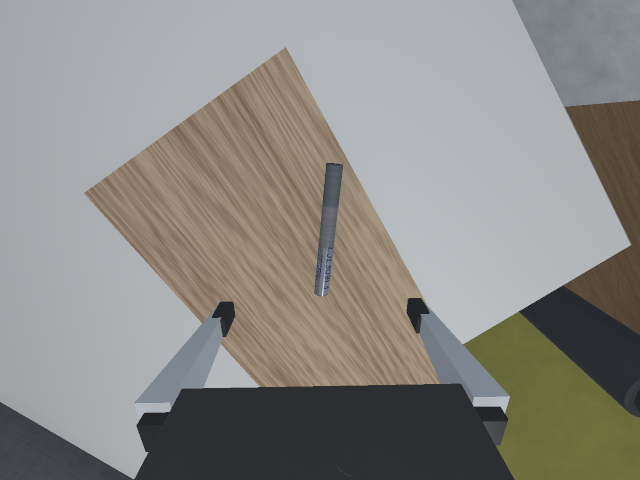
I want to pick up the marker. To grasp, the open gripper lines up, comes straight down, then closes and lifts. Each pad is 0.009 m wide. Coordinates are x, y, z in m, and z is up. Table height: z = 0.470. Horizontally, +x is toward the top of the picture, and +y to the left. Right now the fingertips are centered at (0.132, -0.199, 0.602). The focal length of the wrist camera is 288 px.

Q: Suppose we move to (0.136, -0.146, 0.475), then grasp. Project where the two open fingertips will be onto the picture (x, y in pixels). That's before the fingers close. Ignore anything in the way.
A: (216, 234) and (321, 232)

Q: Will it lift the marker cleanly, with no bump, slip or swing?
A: No

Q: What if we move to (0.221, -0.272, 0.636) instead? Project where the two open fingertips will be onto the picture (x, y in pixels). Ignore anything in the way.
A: (366, 173) and (630, 168)

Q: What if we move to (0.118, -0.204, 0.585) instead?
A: (250, 311) and (404, 308)
